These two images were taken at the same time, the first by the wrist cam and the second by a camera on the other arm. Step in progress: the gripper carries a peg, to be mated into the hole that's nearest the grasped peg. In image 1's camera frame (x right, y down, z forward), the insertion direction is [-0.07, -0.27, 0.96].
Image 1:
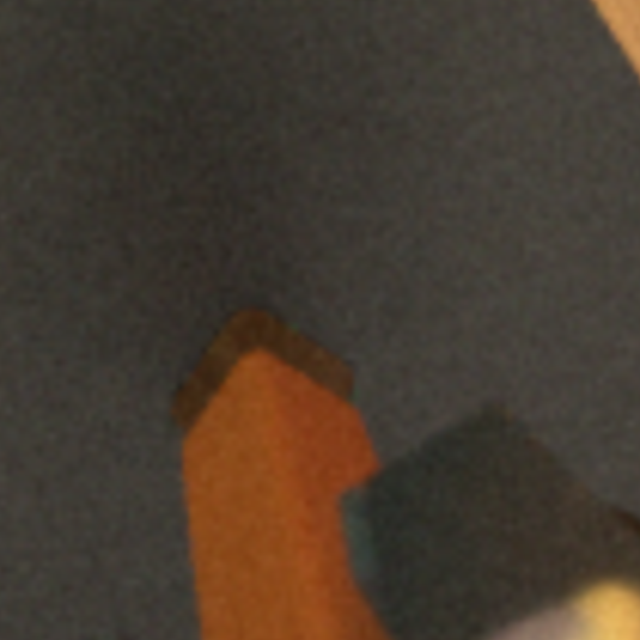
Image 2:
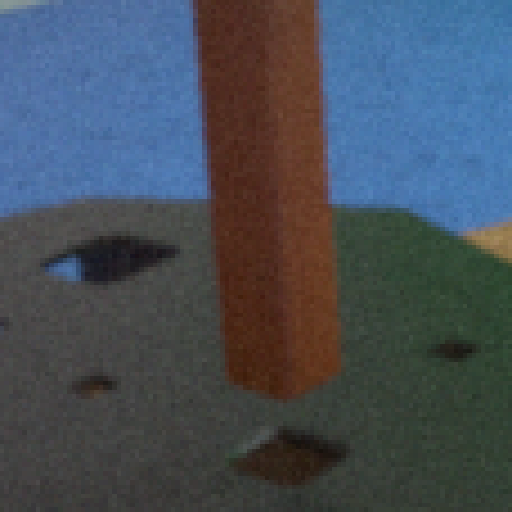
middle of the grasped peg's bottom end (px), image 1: [271, 437]
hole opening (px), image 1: [263, 399]
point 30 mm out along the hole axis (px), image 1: [295, 523]
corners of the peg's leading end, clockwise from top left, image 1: [252, 342], [370, 417], [290, 531], [172, 458]
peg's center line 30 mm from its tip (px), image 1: [306, 580]
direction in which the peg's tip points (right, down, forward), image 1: [-0.07, -0.27, 0.96]
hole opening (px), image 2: [288, 455]
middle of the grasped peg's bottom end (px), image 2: [283, 374]
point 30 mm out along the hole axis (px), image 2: [270, 226]
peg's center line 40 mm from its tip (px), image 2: [258, 46]
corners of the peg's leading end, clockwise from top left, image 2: [219, 381], [278, 348], [347, 368], [288, 403]
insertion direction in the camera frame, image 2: [0.04, 0.90, 0.43]
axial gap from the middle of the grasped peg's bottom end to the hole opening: 11.0 mm
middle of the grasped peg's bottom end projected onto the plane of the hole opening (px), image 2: [289, 454]
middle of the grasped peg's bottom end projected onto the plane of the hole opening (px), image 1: [261, 397]
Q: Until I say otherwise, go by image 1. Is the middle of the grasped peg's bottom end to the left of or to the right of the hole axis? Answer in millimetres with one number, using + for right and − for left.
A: -0.2
